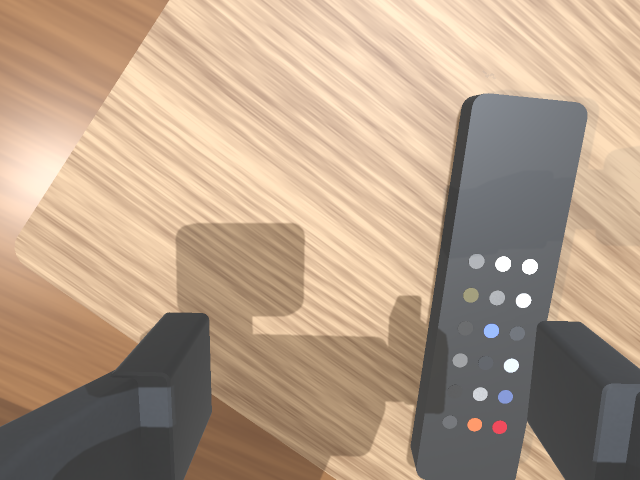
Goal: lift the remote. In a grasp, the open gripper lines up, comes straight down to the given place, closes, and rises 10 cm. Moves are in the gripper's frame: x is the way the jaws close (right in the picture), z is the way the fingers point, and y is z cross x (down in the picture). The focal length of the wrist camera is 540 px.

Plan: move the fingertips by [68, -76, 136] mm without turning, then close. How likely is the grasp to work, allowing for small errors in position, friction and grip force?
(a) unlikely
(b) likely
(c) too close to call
c

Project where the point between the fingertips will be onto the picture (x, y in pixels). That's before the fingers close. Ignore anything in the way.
[507, 83]

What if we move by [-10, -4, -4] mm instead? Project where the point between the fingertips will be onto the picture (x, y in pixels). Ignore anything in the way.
[327, 360]

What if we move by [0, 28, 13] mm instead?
[363, 444]

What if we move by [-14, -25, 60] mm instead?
[318, 220]

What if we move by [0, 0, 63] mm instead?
[357, 289]
